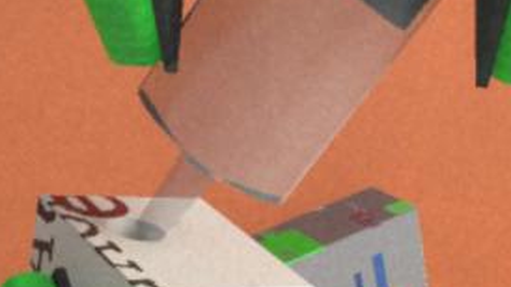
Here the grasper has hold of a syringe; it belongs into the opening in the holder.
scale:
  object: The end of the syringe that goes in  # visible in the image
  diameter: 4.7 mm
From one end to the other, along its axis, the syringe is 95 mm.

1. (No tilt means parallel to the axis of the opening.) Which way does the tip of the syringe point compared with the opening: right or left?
Left
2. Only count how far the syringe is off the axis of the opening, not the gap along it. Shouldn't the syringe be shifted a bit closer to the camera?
No
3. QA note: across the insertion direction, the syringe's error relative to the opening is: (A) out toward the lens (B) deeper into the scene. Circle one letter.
A
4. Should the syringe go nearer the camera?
No
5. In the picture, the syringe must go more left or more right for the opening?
More left
